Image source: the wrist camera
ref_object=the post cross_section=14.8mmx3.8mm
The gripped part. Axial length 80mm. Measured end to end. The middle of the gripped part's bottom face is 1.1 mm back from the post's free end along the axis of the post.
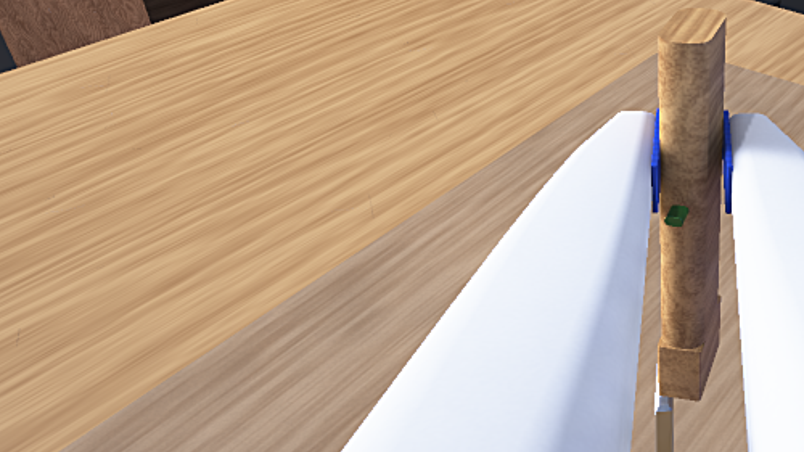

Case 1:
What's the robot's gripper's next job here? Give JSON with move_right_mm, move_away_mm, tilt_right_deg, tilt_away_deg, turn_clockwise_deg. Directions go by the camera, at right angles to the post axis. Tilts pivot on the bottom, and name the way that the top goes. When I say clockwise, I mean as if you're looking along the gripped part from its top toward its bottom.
{"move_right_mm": -5.6, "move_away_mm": -3.0, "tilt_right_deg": 0, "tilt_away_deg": -5, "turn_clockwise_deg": -13}
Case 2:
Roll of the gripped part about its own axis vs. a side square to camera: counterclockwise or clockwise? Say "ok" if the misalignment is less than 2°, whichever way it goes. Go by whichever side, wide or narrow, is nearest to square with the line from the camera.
Clockwise
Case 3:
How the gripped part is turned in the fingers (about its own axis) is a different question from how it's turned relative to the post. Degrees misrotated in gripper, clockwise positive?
+13°
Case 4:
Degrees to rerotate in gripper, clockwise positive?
-13°
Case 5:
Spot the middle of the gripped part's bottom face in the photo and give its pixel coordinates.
(690, 368)
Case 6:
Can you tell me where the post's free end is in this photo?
(664, 382)
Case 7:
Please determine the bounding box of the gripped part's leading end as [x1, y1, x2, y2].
[657, 337, 720, 402]
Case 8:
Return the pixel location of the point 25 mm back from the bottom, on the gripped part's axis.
(691, 276)
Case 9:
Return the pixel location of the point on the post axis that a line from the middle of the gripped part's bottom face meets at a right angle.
(664, 379)
